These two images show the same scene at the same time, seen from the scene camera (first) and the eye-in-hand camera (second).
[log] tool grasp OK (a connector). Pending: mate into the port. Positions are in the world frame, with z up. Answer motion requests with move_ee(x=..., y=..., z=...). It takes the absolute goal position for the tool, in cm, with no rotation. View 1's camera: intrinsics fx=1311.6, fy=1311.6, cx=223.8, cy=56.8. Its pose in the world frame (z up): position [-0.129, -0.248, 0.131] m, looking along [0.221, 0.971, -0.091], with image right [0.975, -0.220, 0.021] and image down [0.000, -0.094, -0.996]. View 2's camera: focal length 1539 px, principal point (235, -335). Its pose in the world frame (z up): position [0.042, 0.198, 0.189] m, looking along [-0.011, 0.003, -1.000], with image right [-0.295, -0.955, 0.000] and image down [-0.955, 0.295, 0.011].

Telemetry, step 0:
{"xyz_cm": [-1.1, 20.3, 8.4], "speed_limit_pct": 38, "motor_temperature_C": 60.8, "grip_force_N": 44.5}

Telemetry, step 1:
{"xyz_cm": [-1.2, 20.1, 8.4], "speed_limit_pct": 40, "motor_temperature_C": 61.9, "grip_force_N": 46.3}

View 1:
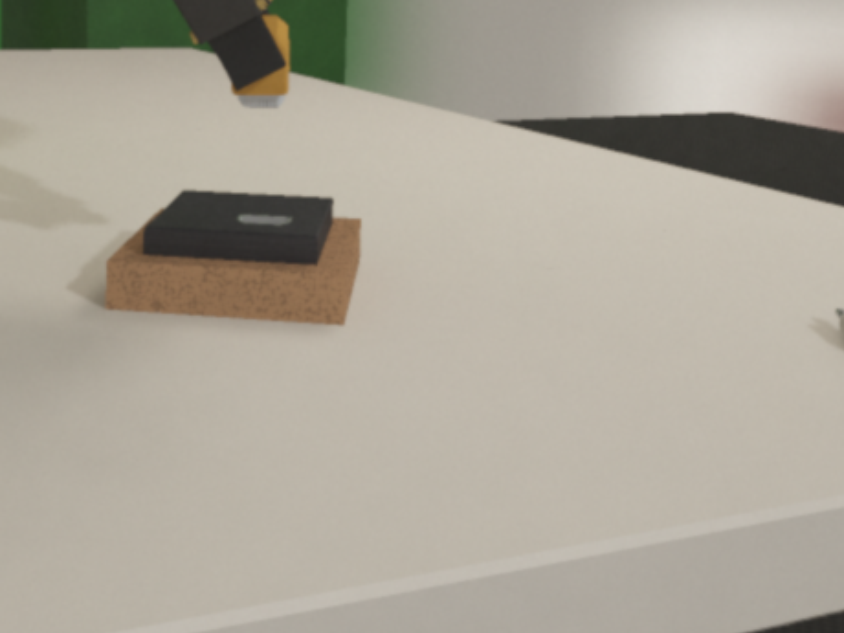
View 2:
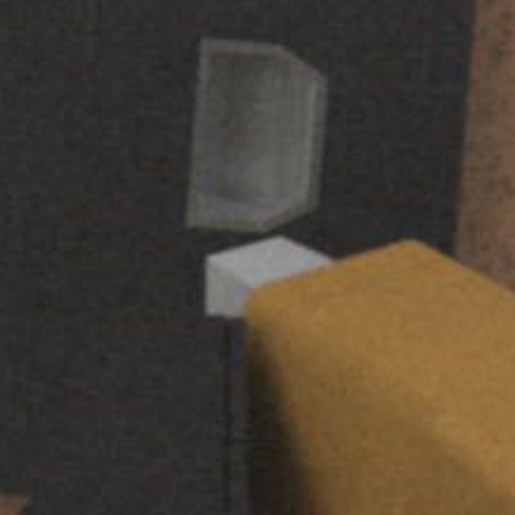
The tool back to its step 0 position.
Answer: move_ee(x=-1.1, y=20.3, z=8.4)
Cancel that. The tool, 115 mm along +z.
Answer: move_ee(x=-1.2, y=20.1, z=19.9)
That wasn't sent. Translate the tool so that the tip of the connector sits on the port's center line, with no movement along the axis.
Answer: move_ee(x=-1.0, y=20.0, z=8.4)
